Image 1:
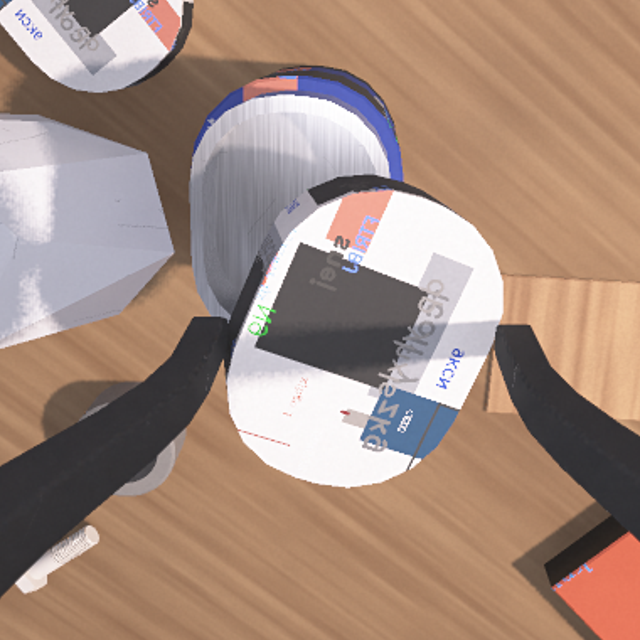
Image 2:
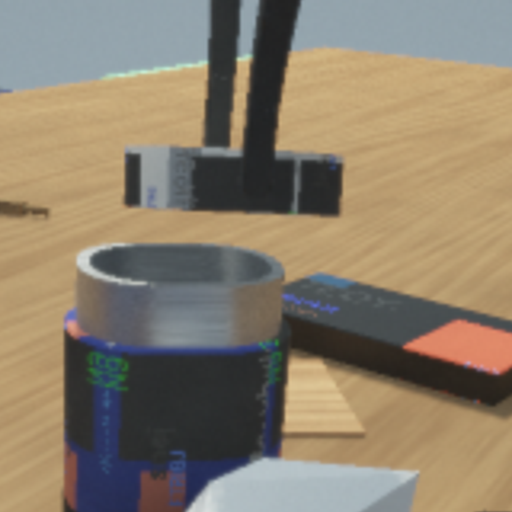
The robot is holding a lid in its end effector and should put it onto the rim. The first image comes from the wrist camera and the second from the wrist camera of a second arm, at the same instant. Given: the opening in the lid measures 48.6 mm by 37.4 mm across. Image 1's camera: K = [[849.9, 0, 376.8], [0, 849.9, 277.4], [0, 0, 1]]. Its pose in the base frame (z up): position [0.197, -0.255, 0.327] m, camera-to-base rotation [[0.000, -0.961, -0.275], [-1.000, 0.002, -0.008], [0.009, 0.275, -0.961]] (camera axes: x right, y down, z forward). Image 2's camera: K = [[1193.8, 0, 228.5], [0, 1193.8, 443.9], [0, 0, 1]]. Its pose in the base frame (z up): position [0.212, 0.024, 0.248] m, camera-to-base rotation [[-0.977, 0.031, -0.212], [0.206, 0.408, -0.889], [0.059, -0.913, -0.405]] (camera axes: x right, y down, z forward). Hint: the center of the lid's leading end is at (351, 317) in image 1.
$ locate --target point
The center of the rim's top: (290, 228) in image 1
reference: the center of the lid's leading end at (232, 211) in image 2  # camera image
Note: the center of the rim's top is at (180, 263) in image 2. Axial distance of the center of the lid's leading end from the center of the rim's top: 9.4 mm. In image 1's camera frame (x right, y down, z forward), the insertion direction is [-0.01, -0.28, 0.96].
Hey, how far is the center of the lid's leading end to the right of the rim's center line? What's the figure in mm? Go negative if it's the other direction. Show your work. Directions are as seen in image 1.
Leading end at (351, 317), rim at (290, 228)
Gap along the axis ≈ 9.4 mm
Pushed straight on, it lands at (352, 301)
Its miss has a component of 75.5 px right
Scale that way ≈ 5.41 px/mm
Offset = 75.5 / 5.41 = 14.0 mm
Final answer: +14.0
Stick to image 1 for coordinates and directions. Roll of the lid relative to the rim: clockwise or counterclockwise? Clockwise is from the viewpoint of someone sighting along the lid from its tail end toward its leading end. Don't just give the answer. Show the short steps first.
Across its leading end, its midline runs from (295, 440) to (411, 185)
Matched to the rim, that would run from (348, 446) to (355, 174)
So it's rolled about 23° clockwise
Final answer: Clockwise
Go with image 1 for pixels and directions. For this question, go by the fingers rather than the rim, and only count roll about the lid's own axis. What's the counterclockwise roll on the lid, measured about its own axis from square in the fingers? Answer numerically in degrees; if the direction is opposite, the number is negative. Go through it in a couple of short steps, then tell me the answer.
Across its leading end, its midline runs from (295, 440) to (411, 185)
Square in the fingers, that would run from (348, 446) to (354, 174)
So it's rolled about 23° clockwise
Final answer: -23
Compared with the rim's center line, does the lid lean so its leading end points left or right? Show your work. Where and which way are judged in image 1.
Leading end at (351, 317)
10 mm back along its center line: (363, 337)
If it were straight, that would be at (350, 336)
The difference has a component of 12.7 px right
At about 6.02 px/mm, that's 12.7 / 6.02 = 2.1 mm
Its tail end leans asin(2.1 / 10) = 12° that way, so its leading end points left
Final answer: Left
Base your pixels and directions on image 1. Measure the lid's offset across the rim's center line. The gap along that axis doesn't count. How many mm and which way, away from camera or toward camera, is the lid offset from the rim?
11.3 mm away from the camera.
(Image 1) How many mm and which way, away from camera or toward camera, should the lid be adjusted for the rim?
11.3 mm toward the camera.
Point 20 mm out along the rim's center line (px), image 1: (279, 255)
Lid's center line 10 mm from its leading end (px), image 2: (234, 168)
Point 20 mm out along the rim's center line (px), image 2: (184, 176)
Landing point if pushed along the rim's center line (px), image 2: (230, 250)
